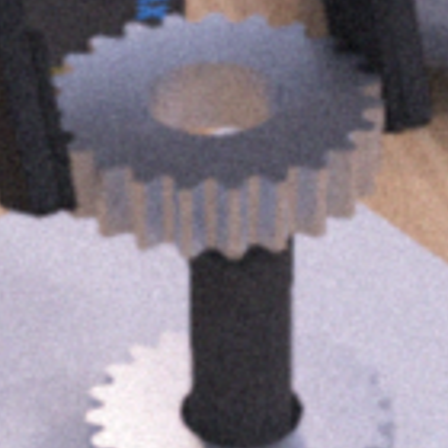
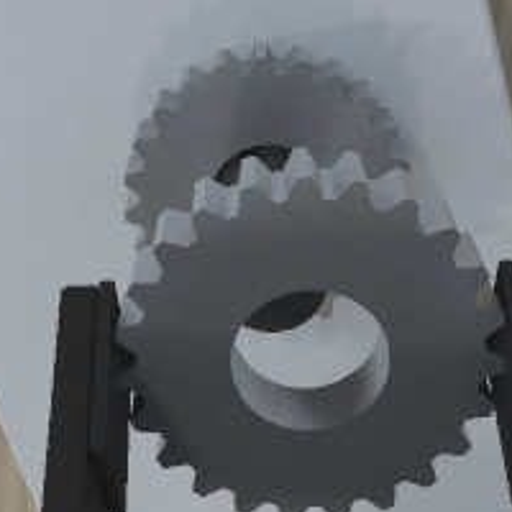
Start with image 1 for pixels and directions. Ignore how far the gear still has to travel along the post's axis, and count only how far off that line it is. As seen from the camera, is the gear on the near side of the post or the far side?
near
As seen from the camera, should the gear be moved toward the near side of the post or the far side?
far
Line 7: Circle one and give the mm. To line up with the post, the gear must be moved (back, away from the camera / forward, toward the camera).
Back, away from the camera, 1 mm
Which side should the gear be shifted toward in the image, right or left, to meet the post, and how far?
Right, 3 mm
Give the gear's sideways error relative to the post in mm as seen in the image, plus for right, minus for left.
-3 mm
